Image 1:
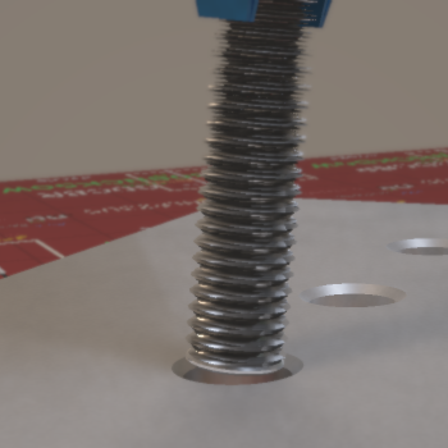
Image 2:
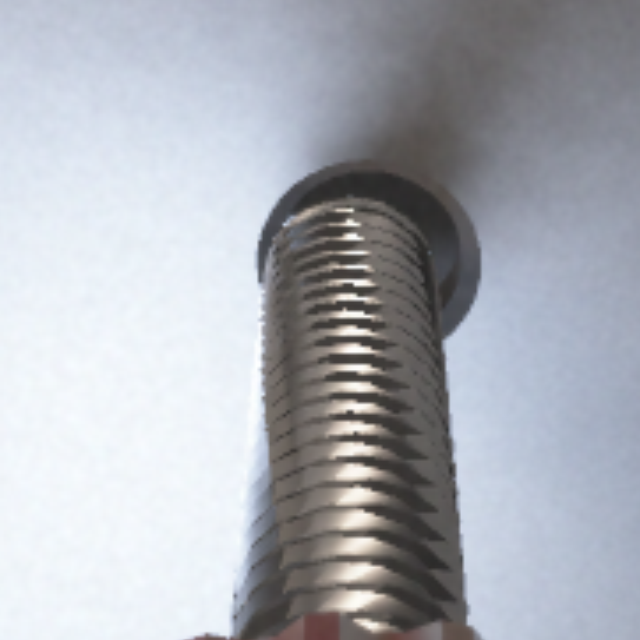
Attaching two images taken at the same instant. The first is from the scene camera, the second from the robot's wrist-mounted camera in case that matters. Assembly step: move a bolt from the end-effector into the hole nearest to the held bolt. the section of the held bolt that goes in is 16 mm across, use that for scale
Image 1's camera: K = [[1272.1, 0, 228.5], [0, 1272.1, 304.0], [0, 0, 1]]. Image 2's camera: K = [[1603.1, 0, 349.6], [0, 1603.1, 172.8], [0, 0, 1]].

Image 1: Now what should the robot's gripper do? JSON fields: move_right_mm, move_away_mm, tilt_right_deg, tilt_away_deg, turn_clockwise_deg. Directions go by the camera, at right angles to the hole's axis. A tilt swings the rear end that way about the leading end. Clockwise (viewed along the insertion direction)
{"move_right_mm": 0.5, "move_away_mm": 1.6, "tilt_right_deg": -6, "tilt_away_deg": -1, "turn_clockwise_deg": 0}
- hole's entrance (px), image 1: (237, 365)
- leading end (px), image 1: (234, 362)
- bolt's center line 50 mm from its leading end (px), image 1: (263, 35)
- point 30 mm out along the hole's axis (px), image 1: (232, 175)
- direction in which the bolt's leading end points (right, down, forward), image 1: [-0.08, 0.97, 0.21]
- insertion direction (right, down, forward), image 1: [0.03, 0.97, 0.23]
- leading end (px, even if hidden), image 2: (350, 269)
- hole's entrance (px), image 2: (368, 265)
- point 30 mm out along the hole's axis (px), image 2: (355, 428)
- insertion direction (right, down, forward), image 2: [0.04, -0.35, 0.94]
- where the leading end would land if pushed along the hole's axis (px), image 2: (350, 265)
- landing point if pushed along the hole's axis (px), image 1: (234, 368)

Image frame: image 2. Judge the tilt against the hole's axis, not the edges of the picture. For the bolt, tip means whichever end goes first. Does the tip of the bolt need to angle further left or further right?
Further right

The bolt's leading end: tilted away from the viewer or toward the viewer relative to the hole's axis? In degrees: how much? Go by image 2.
toward, 6°

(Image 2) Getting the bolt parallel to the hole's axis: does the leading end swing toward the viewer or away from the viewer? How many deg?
away, 6°

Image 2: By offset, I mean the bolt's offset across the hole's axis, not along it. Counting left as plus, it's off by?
2 mm
